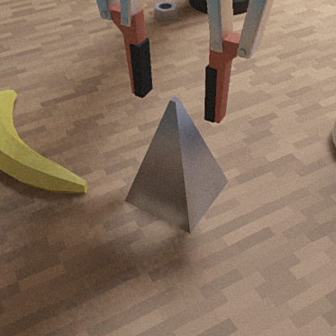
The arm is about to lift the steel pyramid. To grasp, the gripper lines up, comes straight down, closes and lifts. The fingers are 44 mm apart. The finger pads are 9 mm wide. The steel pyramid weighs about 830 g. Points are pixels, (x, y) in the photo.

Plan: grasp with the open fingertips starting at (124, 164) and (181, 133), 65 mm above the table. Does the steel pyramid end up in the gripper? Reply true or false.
false
